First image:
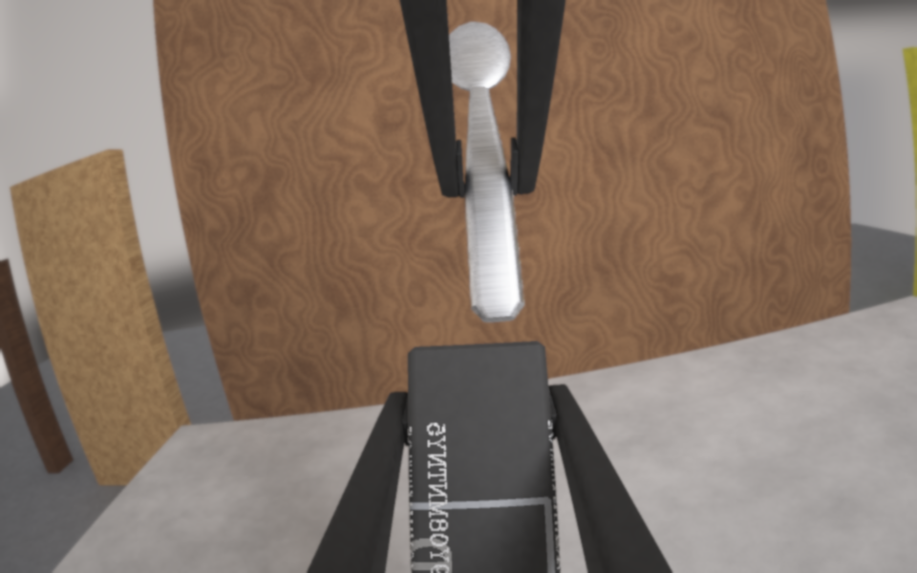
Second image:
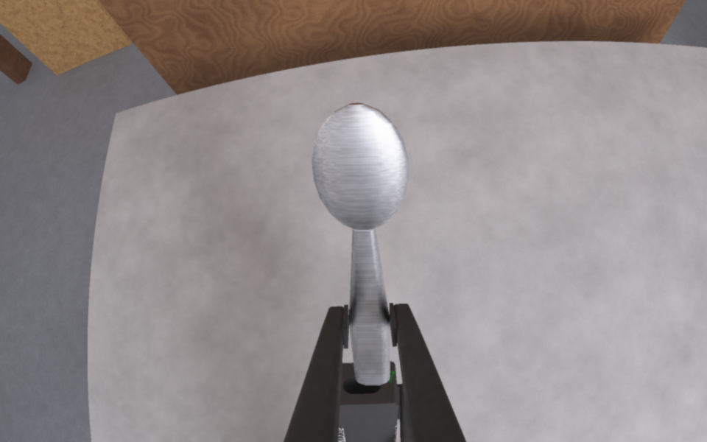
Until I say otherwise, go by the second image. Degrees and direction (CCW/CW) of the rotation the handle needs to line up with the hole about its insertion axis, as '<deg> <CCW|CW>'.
3 CCW
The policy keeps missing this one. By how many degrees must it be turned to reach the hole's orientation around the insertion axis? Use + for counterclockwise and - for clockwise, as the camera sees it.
3°
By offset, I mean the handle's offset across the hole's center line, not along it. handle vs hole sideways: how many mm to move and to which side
5.2 mm, left
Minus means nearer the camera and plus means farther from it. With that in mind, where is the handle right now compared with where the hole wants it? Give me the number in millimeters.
-4.4 mm
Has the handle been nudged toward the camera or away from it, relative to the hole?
Toward it
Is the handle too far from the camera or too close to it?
Too close to the camera, by 4.4 mm.
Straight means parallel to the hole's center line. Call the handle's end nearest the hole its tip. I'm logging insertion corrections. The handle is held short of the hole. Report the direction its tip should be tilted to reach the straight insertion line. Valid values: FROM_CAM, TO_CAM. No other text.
TO_CAM
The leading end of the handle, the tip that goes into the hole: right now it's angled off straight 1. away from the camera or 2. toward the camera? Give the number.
1
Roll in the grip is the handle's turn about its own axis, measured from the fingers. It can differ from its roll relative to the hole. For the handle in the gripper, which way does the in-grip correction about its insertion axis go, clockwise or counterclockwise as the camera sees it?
counterclockwise
